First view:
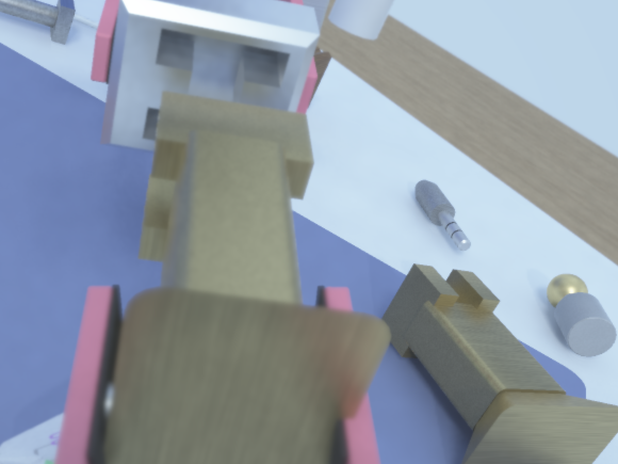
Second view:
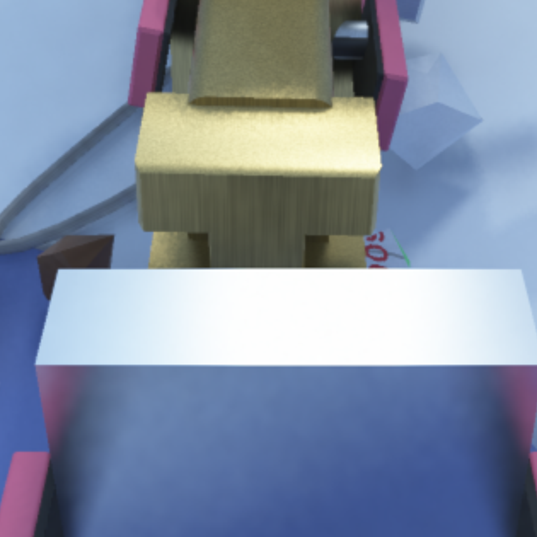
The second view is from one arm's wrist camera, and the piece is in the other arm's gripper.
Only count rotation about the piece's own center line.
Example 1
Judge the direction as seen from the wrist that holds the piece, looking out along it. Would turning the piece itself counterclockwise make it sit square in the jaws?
Yes
